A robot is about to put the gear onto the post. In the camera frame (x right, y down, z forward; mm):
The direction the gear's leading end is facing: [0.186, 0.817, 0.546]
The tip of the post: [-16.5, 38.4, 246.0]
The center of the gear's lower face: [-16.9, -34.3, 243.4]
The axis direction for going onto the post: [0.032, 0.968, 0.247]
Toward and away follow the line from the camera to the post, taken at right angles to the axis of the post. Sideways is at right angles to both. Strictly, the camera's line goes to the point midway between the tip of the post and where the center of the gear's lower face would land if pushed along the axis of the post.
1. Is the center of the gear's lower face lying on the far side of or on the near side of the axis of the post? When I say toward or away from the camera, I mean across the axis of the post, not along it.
Far side
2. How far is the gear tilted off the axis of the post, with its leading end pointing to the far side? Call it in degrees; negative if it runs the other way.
18.6
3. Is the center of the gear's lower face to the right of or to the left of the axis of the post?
Right
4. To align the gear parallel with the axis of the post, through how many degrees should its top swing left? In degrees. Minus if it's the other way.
-10.5
